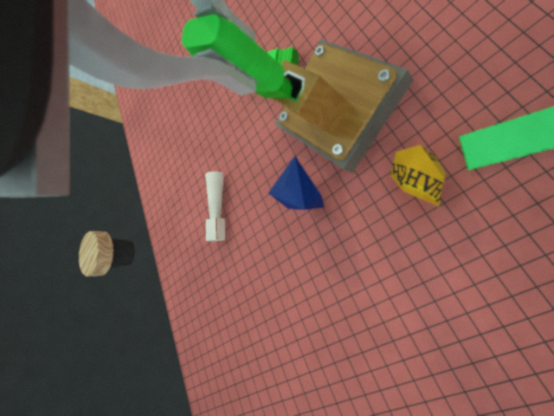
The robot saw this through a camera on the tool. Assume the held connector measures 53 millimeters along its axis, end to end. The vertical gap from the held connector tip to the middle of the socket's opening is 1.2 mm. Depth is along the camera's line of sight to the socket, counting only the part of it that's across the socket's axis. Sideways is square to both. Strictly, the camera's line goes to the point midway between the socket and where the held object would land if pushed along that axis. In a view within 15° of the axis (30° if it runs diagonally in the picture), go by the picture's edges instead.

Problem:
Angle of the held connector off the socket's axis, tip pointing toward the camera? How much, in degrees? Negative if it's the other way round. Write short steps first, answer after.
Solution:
Tip at (278, 89)
50 mm back along its center line: (206, 36)
If it were straight, that would be at (196, 33)
The difference has a component of 9.5 px toward the camera
At about 1.52 px/mm, that's 9.5 / 1.52 = 6.2 mm
Its tail end leans asin(6.2 / 50) = 7° that way, so its tip points away from the camera
Answer: -7
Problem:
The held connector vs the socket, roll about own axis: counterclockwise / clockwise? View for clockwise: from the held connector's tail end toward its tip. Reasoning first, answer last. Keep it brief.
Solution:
Across its tip, its midline runs from (277, 98) to (280, 80)
Matched to the socket, that would run from (274, 97) to (283, 81)
So it's rolled about 24° counterclockwise
Answer: Counterclockwise
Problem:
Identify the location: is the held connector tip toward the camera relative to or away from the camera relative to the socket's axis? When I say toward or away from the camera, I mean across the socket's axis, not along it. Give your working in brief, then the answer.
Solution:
Tip at (278, 89), socket at (290, 85)
Gap along the axis ≈ 1.2 mm
Pushed straight in, it lands at (280, 90)
Its miss has a component of 5.8 px away from the camera
Scale that way ≈ 1.46 px/mm
Offset = 5.8 / 1.46 = 4.0 mm
Answer: Away
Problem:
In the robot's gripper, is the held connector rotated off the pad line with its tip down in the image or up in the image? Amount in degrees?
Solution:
Down, 2°
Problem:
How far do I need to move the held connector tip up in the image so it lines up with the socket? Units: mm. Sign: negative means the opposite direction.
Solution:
4.7
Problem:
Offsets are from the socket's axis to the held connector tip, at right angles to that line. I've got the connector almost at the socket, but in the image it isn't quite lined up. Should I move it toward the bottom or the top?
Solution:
top
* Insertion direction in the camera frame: [0.61, 0.10, 0.79]
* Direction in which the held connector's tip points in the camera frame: [0.52, 0.04, 0.85]
